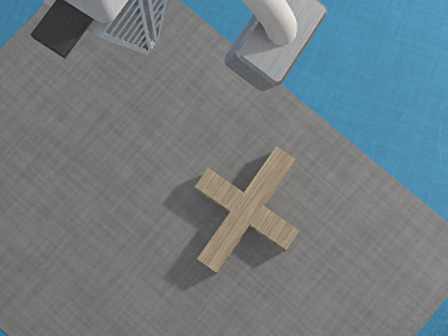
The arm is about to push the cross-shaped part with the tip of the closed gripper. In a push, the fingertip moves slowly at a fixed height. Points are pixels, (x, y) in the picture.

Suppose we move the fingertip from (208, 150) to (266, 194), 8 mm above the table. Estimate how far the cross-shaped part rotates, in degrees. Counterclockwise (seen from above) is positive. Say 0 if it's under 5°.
-18
